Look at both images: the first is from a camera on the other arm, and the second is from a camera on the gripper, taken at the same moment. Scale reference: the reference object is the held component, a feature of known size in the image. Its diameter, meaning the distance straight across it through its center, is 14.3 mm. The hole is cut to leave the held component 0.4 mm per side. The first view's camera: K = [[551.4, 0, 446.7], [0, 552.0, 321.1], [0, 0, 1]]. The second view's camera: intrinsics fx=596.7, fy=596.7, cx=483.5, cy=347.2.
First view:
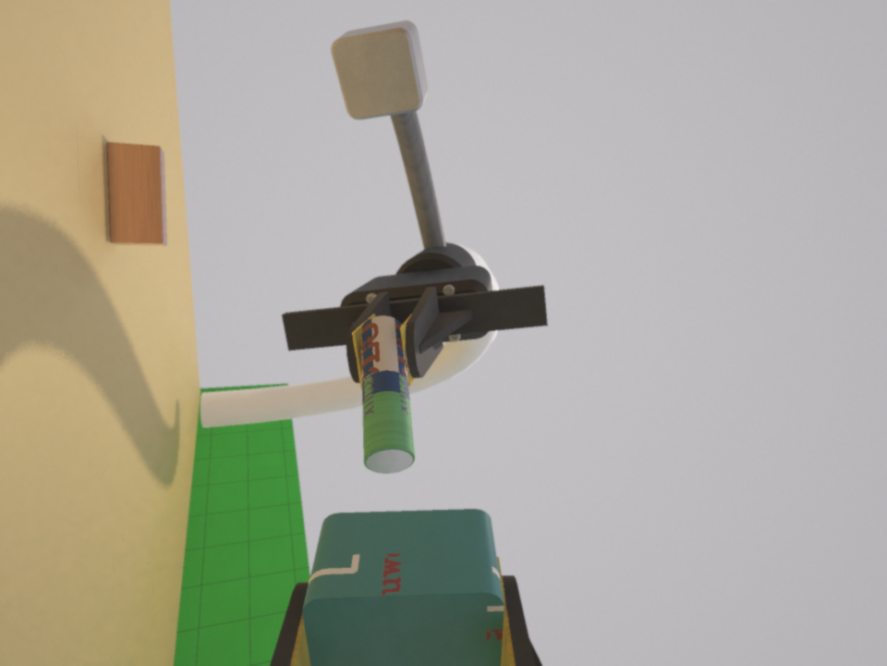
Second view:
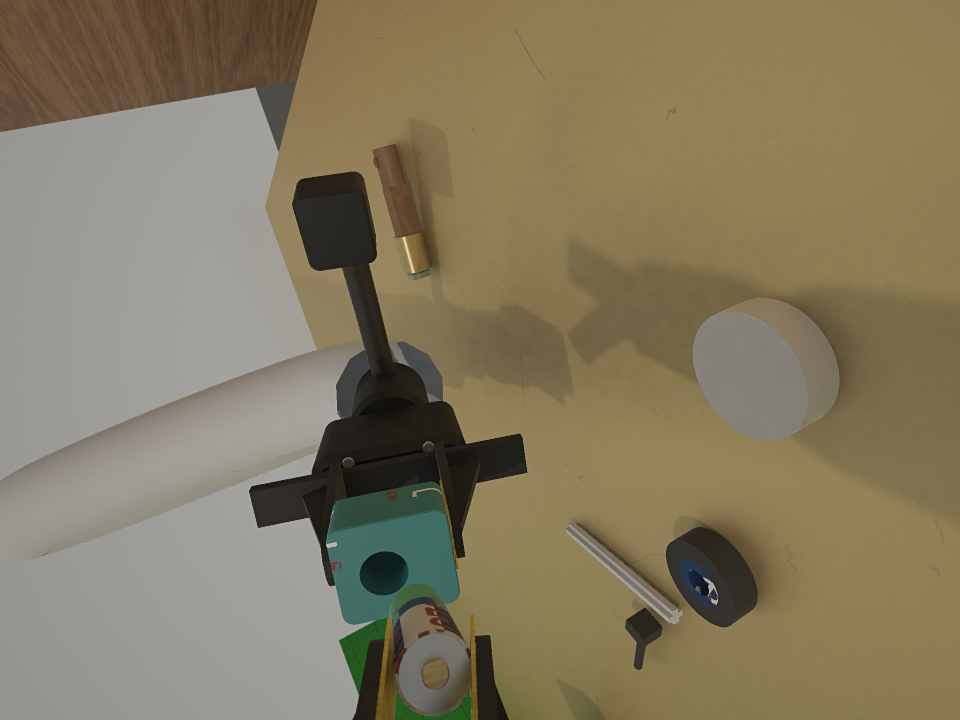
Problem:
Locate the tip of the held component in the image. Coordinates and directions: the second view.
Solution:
(416, 612)

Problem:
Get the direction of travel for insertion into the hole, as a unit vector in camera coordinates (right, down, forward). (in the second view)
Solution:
[-0.16, -0.18, 0.97]

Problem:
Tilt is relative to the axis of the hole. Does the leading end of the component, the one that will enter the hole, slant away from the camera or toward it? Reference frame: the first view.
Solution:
away

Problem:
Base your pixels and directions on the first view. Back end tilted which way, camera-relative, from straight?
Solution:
Toward the camera.

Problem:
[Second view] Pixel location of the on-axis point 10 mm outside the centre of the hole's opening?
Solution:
(384, 592)

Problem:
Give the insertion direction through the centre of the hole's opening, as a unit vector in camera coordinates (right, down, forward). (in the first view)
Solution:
[0.04, 0.41, -0.91]

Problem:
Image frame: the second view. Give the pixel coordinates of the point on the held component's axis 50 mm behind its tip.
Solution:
(435, 672)

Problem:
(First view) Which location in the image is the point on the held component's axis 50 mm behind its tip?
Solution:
(382, 329)

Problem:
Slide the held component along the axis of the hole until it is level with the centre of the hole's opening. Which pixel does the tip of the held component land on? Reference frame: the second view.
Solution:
(411, 550)

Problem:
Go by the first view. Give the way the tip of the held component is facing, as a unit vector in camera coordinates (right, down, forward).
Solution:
[0.12, 0.72, -0.68]

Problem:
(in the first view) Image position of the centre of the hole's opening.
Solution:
(424, 566)

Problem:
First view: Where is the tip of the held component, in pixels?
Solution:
(389, 461)

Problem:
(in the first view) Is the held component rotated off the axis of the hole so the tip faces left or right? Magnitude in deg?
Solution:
right, 7°

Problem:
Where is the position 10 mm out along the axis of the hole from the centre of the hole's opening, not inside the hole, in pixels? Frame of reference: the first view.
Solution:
(424, 533)

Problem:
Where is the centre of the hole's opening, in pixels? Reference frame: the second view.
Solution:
(384, 573)

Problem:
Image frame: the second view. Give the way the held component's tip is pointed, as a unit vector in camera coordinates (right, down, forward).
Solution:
[-0.17, 0.21, 0.96]

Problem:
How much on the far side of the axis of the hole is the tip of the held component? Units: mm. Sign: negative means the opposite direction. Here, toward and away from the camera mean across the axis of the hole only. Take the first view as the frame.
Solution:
-4.9

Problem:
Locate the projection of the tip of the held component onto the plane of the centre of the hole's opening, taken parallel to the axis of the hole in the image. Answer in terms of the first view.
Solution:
(381, 550)

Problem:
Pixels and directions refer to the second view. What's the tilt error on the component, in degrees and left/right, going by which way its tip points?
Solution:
2° left

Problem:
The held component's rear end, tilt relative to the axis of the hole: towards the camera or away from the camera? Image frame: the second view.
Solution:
towards

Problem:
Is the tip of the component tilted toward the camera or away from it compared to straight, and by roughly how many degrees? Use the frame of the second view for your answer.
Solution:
Away from the camera, 23°
